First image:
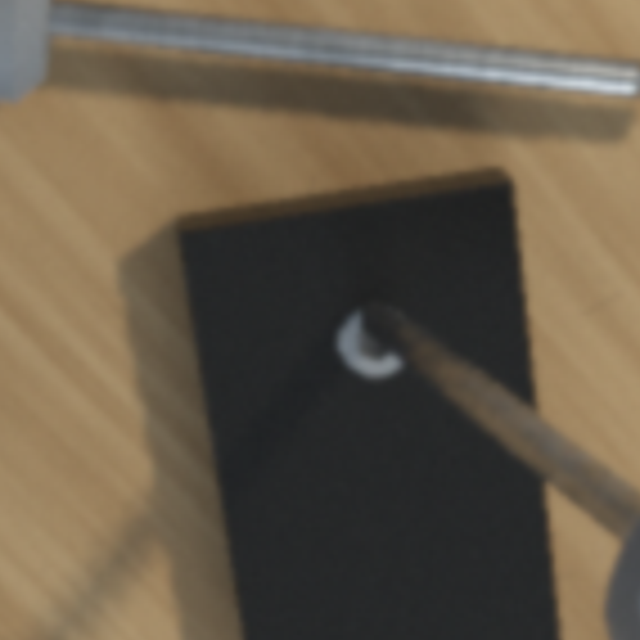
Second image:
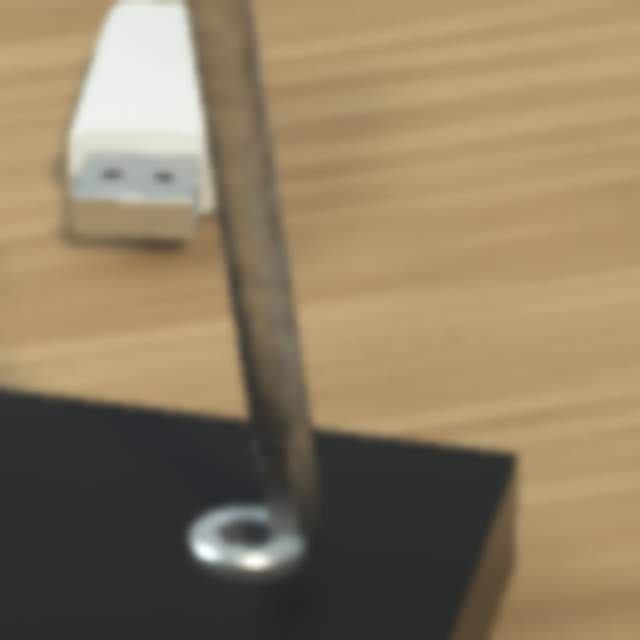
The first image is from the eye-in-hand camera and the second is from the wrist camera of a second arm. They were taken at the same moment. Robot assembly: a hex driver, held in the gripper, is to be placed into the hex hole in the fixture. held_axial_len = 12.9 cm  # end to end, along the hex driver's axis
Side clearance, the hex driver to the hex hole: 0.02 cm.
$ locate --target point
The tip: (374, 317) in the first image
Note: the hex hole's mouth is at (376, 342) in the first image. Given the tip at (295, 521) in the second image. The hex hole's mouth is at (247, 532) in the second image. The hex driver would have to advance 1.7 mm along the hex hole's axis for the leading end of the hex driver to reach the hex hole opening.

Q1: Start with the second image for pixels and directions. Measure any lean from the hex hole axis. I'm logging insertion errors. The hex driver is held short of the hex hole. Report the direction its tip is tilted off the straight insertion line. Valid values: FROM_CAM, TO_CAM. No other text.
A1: FROM_CAM
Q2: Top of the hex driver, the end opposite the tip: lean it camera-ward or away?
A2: Away
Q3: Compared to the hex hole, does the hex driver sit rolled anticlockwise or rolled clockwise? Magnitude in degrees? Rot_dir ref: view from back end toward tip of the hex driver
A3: Unclear from this view: somewhere between 13.0 degrees clockwise and 15.0 degrees anticlockwise. A closer look or another angle would help.
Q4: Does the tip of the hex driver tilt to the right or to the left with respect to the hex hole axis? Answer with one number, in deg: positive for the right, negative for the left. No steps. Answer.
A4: 6.7
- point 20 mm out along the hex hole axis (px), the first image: (392, 388)
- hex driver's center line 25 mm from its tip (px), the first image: (451, 376)
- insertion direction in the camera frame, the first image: [0.00, -0.30, 0.95]
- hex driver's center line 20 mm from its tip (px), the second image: (266, 326)
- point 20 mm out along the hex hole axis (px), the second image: (248, 306)
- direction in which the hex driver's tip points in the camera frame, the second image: [0.24, 0.80, 0.55]
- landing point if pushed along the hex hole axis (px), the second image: (294, 540)
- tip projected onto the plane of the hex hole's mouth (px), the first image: (373, 313)
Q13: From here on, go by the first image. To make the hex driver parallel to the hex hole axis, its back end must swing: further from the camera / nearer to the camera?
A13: nearer
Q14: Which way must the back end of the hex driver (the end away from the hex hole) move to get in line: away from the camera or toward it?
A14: Toward it
